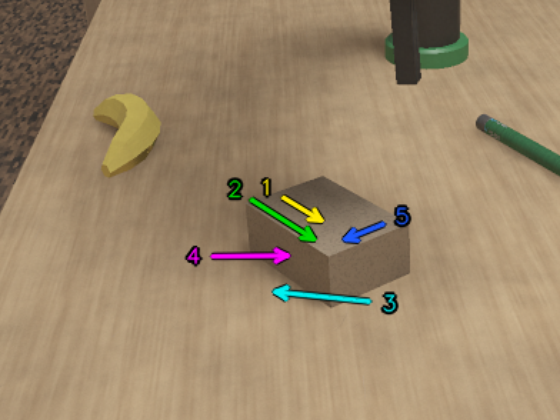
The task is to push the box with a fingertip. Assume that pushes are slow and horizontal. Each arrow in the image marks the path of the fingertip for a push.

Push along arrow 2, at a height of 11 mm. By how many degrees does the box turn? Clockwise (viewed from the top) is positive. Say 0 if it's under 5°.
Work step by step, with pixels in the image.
The push goes from (251, 200) to (313, 239).
In the image, it goes mostly right.
The center of mass is at (326, 238). Projected to the push's height, it's at (327, 248).
The push's line passes through the center of mass.
Pushing right, through the center of mass, slides it with almost no turn.
Answer: 0
